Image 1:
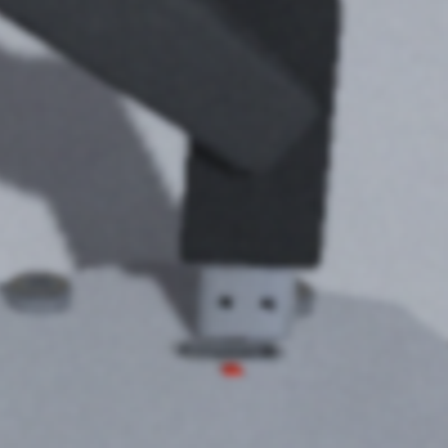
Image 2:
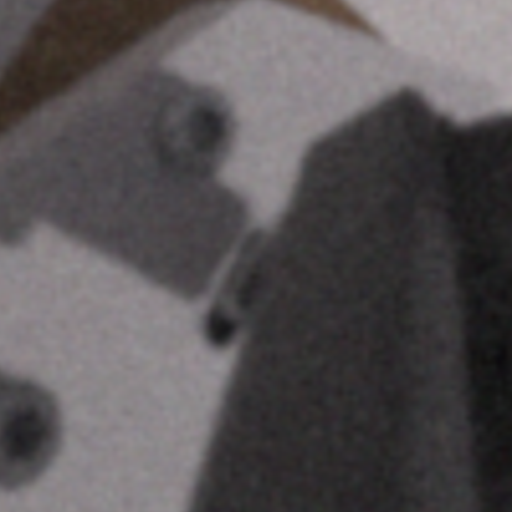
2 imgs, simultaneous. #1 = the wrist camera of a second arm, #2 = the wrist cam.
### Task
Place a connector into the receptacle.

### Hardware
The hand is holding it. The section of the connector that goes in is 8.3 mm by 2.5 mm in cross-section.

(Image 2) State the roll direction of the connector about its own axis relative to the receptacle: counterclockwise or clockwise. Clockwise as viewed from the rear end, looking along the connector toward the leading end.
Clockwise
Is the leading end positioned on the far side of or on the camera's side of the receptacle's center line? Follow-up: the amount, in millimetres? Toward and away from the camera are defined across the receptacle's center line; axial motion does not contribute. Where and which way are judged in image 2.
0 mm
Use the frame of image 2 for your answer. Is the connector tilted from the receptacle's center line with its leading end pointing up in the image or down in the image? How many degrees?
Down, 4°
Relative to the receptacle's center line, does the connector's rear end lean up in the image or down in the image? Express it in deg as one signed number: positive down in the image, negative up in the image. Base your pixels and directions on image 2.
-4
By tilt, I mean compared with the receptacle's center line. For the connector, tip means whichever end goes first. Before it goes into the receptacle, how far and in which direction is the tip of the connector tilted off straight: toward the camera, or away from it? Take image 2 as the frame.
6° away from the camera
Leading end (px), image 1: (244, 335)
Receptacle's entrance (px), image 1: (227, 350)
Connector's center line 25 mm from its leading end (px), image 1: (264, 52)
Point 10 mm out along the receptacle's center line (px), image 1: (236, 245)
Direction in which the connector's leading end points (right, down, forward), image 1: [0.00, 0.92, 0.39]
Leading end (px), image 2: (257, 264)
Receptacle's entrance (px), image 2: (241, 287)
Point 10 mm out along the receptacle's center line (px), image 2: (331, 287)
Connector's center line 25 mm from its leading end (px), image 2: (467, 228)
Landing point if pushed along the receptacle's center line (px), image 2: (246, 264)
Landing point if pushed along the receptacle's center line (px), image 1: (243, 348)
